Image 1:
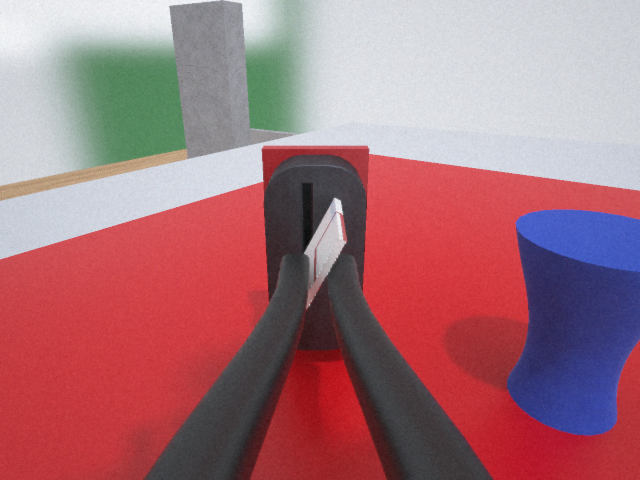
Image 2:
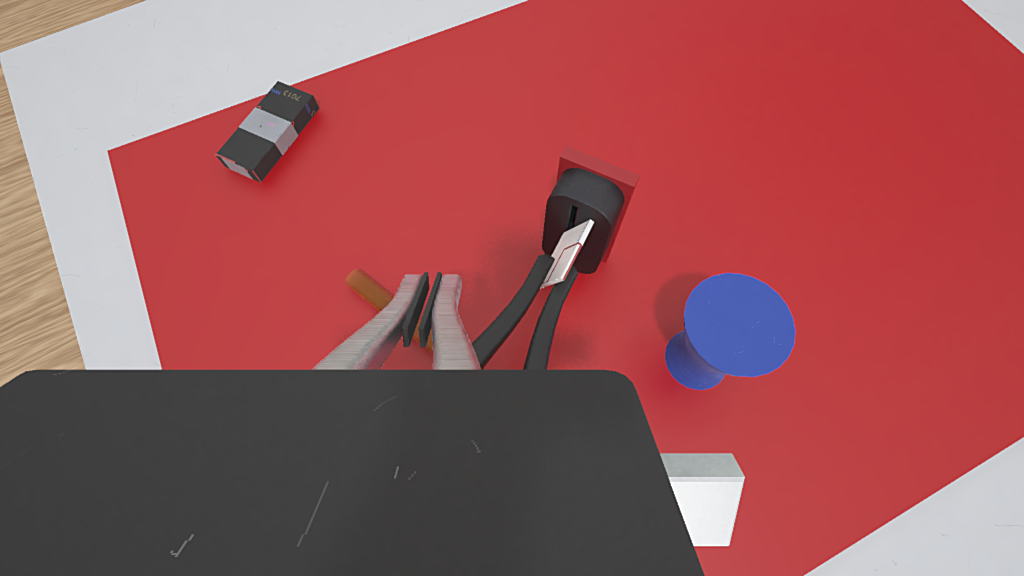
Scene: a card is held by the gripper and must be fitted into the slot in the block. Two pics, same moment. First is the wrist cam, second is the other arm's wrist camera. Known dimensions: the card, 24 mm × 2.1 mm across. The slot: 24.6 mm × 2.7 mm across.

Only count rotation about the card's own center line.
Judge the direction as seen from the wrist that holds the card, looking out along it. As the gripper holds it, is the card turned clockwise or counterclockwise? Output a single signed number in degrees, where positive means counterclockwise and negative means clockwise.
-27
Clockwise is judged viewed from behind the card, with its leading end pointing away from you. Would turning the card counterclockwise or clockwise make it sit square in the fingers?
Counterclockwise
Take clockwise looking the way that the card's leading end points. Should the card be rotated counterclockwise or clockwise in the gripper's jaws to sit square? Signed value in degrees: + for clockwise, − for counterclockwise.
-27
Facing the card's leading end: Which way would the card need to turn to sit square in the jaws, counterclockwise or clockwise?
Clockwise
